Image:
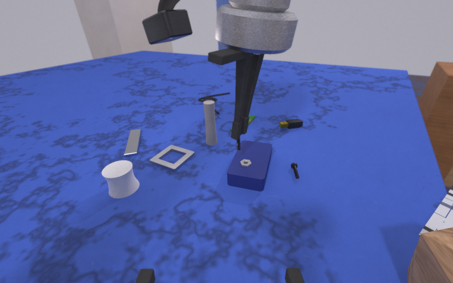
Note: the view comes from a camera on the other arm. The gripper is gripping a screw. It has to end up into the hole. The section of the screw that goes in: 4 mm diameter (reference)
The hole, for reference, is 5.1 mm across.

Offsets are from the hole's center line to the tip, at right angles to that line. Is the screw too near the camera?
No

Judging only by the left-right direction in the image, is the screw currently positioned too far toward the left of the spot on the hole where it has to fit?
Yes
